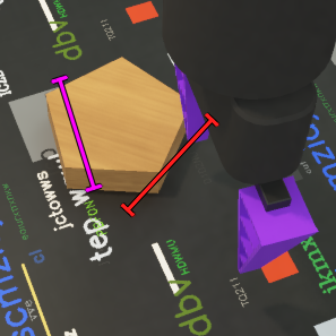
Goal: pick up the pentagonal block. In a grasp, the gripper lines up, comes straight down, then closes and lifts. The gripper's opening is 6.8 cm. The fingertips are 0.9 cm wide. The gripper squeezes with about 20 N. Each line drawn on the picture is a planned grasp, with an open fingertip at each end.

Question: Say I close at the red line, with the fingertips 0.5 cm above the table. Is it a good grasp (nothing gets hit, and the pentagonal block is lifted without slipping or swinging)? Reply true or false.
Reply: false
